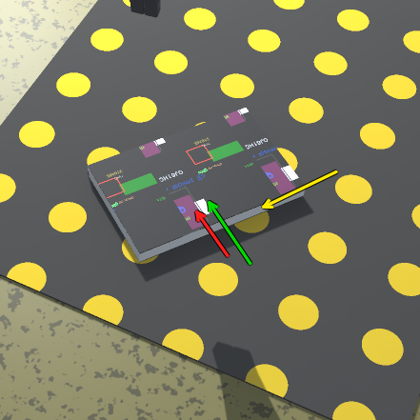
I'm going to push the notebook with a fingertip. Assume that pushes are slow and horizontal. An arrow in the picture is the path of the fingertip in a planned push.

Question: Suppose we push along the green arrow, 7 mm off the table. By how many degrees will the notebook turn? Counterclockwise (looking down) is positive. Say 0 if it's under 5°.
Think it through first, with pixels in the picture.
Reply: The push goes from (250, 263) to (209, 202).
In the picture, it goes mostly up.
The center of mass is at (195, 180).
The push's line passes through the center of mass.
Pushing up, through the center of mass, slides it with almost no turn.
Answer: 0
